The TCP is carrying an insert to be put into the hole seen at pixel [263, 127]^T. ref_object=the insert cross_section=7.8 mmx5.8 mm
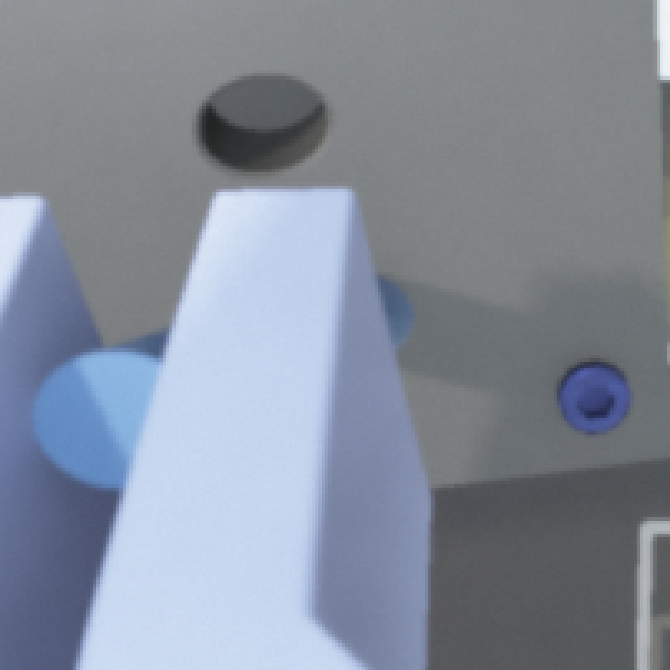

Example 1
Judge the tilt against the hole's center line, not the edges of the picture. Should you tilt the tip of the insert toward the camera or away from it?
toward
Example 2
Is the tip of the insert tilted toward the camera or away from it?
away
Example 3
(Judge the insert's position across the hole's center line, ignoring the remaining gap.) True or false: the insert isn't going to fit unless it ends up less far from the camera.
True
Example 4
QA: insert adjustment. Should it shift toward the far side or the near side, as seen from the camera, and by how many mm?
Near side, 12.2 mm
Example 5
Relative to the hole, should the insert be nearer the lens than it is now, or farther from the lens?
Nearer
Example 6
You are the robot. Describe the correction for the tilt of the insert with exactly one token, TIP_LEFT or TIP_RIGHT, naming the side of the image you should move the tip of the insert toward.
TIP_LEFT
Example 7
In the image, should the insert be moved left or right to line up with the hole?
Left
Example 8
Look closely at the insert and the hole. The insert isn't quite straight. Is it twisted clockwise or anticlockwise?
clockwise
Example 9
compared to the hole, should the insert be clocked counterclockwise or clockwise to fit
counterclockwise
